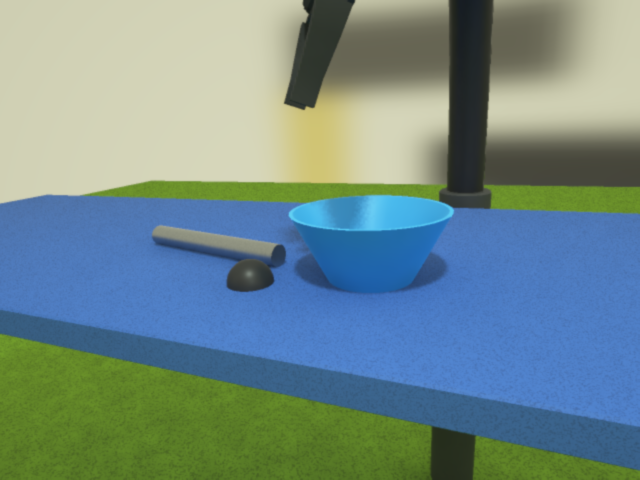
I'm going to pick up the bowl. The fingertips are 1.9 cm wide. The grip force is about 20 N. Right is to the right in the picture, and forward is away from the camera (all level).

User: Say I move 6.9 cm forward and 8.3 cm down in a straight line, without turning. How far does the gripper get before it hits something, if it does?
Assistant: All the way
